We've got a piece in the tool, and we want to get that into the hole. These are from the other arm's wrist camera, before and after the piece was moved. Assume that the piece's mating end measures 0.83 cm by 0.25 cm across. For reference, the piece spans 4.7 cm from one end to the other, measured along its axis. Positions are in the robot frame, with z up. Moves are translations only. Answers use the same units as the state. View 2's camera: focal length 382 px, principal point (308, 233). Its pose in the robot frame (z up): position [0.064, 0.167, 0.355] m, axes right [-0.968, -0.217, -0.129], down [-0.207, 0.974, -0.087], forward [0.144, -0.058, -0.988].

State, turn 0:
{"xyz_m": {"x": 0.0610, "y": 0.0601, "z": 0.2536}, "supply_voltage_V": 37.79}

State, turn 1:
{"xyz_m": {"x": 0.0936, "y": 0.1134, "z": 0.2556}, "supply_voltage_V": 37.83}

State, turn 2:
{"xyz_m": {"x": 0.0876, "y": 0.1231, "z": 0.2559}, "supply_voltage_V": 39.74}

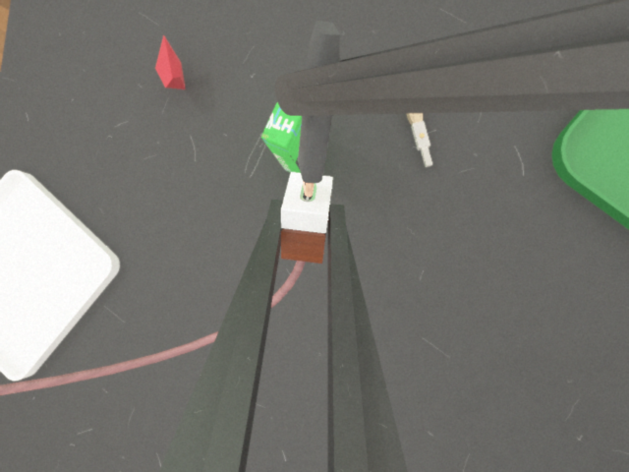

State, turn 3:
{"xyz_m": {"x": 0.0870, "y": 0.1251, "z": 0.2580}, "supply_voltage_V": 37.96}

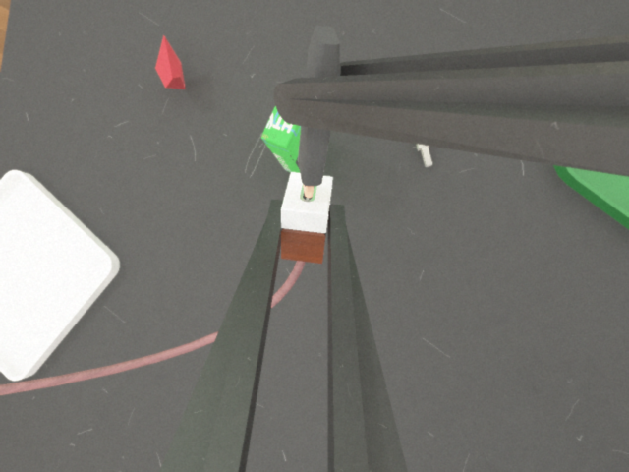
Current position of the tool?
{"x": 0.0870, "y": 0.1251, "z": 0.2580}
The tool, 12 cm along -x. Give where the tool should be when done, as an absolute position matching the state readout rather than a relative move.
{"x": -0.0330, "y": 0.1251, "z": 0.2580}
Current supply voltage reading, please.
37.96 V
